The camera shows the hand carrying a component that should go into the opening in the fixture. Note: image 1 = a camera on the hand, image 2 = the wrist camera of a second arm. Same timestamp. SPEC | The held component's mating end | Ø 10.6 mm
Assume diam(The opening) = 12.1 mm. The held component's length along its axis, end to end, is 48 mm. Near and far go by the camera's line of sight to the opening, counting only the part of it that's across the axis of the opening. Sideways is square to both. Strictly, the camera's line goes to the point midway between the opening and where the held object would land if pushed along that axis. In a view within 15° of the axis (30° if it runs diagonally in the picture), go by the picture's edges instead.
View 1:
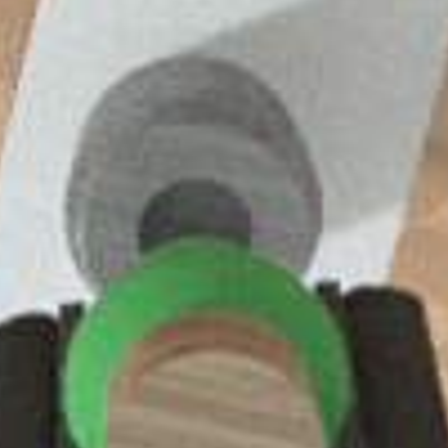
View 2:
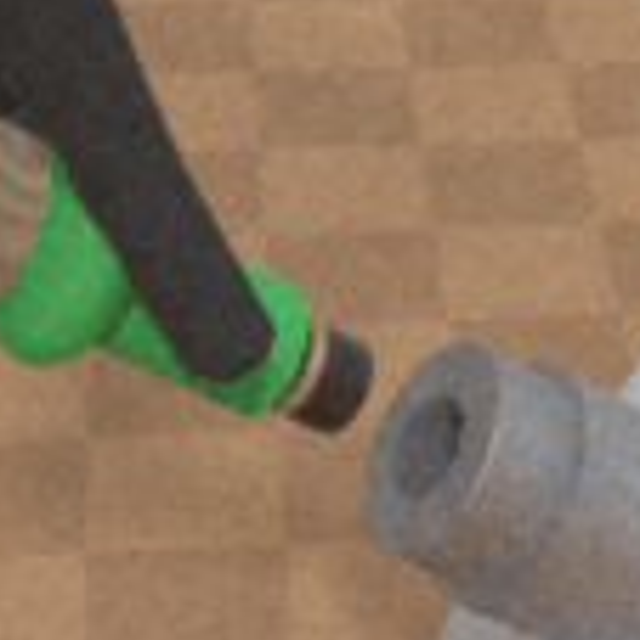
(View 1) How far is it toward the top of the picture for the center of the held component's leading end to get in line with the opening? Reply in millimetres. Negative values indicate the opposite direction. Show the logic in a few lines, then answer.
Leading end at (195, 281), opening at (195, 235)
Gap along the axis ≈ 11.9 mm
Pushed straight in, it lands at (192, 251)
Its miss has a component of 15.8 px toward the bottom of the picture
Scale that way ≈ 9.49 px/mm
Offset = 15.8 / 9.49 = 1.7 mm
So: 1.7
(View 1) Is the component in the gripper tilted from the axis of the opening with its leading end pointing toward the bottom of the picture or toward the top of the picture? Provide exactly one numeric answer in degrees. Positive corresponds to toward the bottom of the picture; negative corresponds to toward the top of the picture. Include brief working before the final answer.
Leading end at (195, 281)
30 mm back along its center line: (205, 379)
If it were straight, that would be at (204, 380)
The difference has a component of 0.3 px toward the top of the picture
At about 12.16 px/mm, that's 0.3 / 12.16 = 0.0 mm
Its rear end leans asin(0.0 / 30) = 0° that way
So: 0
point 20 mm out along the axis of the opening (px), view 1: (200, 287)
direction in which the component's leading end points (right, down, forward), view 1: [-0.02, -0.13, 0.99]
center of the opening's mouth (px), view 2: (428, 447)
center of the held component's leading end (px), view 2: (344, 389)
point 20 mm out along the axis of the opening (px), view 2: (269, 369)
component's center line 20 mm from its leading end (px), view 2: (173, 304)
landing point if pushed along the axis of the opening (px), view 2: (436, 434)
